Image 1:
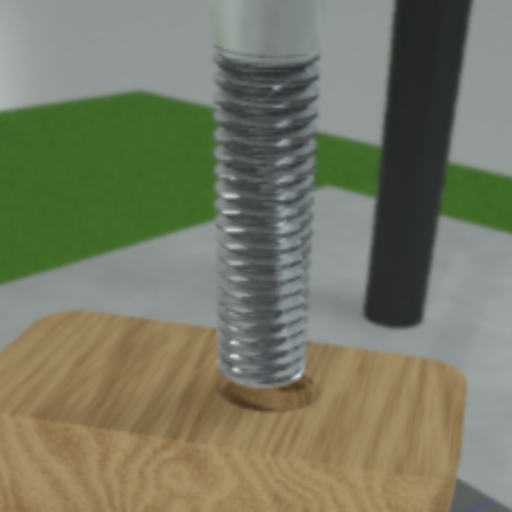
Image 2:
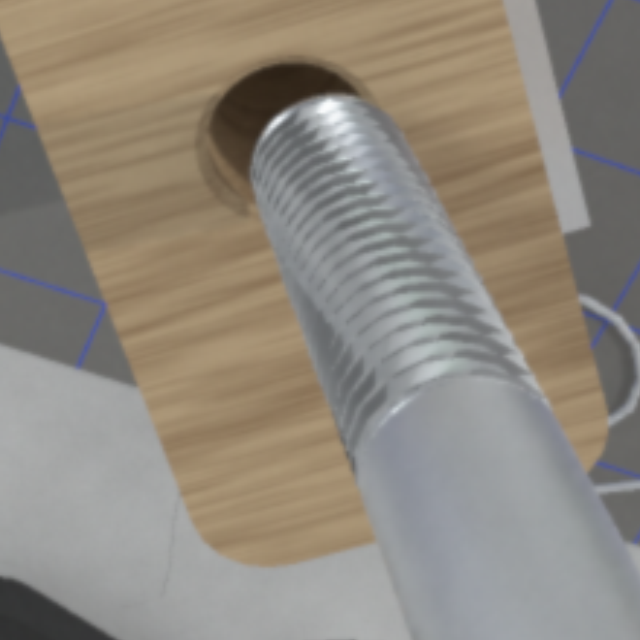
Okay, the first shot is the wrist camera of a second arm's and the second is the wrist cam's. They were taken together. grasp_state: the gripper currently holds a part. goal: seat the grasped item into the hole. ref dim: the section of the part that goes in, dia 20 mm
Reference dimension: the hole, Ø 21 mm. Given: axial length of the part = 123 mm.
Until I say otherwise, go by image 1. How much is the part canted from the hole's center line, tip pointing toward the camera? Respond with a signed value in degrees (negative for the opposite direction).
-5
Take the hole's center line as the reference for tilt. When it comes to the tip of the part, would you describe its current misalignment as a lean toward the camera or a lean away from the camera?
Away
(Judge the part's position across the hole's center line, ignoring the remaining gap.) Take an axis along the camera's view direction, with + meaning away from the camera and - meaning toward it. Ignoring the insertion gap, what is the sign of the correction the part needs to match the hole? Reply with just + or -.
+
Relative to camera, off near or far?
Near
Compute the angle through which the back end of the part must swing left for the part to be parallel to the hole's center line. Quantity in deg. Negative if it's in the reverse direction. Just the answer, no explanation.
-2
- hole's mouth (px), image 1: (267, 387)
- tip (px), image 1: (261, 368)
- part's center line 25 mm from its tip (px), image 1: (263, 260)
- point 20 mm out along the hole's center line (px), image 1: (272, 304)
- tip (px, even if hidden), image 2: (327, 163)
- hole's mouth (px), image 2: (290, 143)
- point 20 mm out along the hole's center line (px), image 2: (306, 218)
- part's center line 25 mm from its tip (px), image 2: (370, 261)
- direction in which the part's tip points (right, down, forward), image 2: [-0.09, -0.44, 0.89]
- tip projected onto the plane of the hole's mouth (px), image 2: (321, 141)
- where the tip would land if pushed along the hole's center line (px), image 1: (260, 394)
